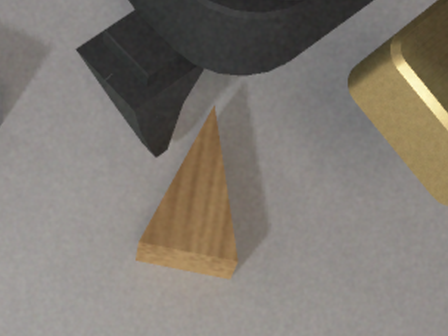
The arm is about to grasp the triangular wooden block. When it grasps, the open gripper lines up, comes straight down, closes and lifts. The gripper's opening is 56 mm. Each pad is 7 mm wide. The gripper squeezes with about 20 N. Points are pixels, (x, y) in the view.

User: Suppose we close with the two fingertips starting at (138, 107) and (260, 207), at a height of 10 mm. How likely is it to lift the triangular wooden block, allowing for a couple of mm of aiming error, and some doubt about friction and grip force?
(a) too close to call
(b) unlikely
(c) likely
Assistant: c
